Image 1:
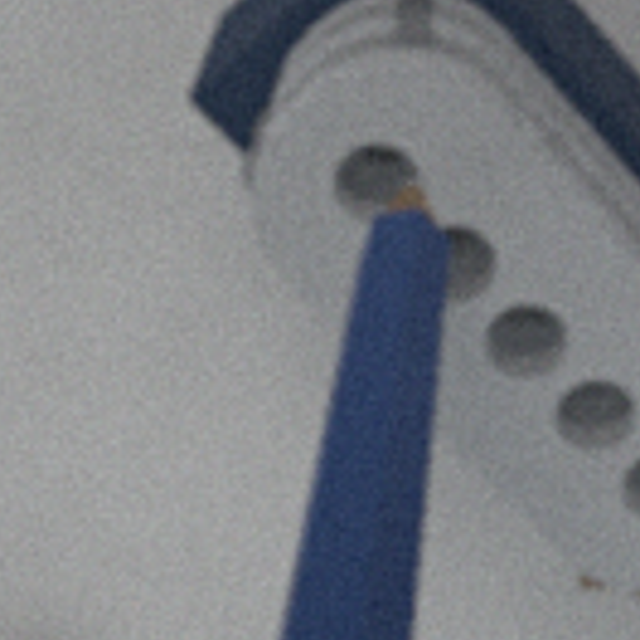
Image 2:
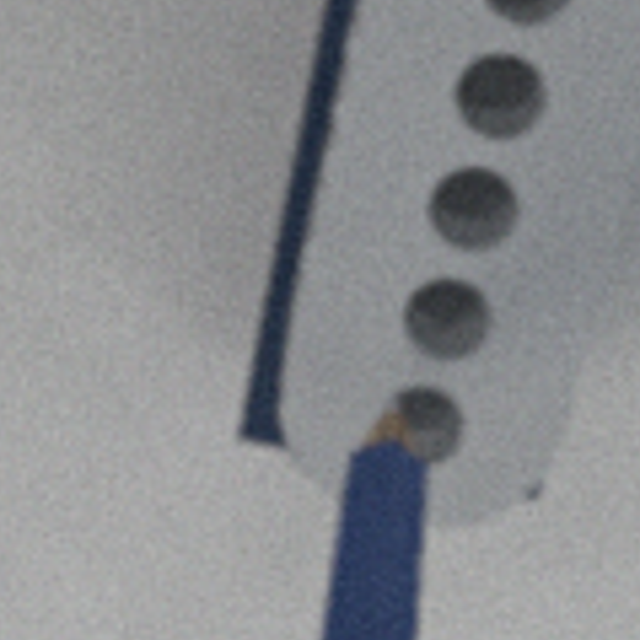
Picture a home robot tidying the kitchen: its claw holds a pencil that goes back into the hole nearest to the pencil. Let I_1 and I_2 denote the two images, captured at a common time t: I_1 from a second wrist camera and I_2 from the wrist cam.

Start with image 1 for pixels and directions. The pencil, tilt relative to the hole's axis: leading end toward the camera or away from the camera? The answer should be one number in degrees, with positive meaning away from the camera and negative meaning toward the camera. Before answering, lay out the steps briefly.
If it were straight, the pencil would be seen about 24° from end-on
It's seen about 20° from end-on
Its tail end leans 24 - 20 = 4° toward the camera, so its leading end points away from the camera
Answer: 4
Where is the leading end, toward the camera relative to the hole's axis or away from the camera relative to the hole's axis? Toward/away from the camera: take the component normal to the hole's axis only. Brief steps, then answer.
Image 1: leading end at [416, 181], hole at [377, 184]
Image 2: leading end at [393, 403], hole at [421, 427]
Let g be the gap along the axis, d the offset away from image 1's camera, and s the offset to the right in image 1
s ≈ 4.9 mm
In image 1 it looks -1.0 mm out along the axis: 0.4 g + 0.91 d - 0.02 s = -1.0
In image 2 it looks -3.2 mm out along the axis: 0.33 g - 0.44 d - 0.83 s = -3.2
Solving: g = 0.8 mm, d = -1.4 mm
Answer: Toward
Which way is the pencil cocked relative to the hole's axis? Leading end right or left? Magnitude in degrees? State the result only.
2 deg right
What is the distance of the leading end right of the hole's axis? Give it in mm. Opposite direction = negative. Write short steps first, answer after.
Leading end at [416, 181], hole at [377, 184]
Gap along the axis ≈ 0.9 mm
Pushed straight in, it lands at [416, 178]
Its miss has a component of 38.3 px right
Scale that way ≈ 7.88 px/mm
Offset = 38.3 / 7.88 = 4.9 mm
Answer: 4.9
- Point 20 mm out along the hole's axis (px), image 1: [368, 253]
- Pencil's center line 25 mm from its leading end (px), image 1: [404, 254]
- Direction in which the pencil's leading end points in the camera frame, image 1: [0.05, -0.51, 0.86]
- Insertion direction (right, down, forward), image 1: [0.03, -0.57, 0.82]
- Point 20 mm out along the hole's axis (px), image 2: [424, 482]
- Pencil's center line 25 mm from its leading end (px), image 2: [384, 484]
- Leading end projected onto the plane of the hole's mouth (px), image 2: [393, 401]
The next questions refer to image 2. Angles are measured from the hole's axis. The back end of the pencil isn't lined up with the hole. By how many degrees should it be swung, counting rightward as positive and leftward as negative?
+3°
